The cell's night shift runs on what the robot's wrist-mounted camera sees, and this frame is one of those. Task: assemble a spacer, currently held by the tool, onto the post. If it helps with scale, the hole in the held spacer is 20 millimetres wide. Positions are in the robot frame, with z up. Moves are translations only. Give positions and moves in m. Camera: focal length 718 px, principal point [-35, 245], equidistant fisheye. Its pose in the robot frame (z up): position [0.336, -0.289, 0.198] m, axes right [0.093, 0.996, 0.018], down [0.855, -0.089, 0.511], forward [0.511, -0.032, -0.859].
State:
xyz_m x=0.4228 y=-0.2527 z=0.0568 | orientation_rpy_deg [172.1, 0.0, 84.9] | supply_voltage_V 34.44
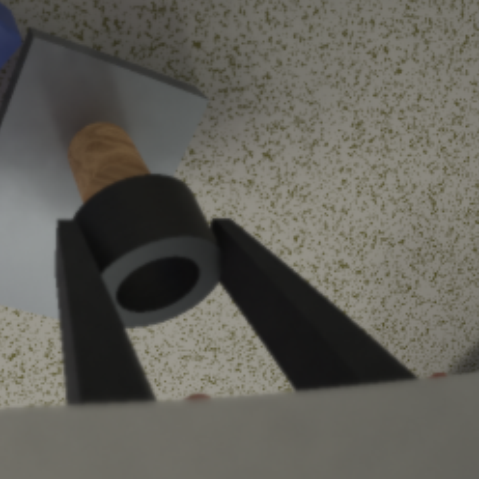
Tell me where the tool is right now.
x=0.4228 y=-0.2527 z=0.0568
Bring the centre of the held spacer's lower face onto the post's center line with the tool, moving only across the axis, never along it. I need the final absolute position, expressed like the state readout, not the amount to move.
x=0.4227 y=-0.2528 z=0.0568
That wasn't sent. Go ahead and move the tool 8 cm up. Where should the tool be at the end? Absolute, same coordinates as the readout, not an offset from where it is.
x=0.4228 y=-0.2527 z=0.1368
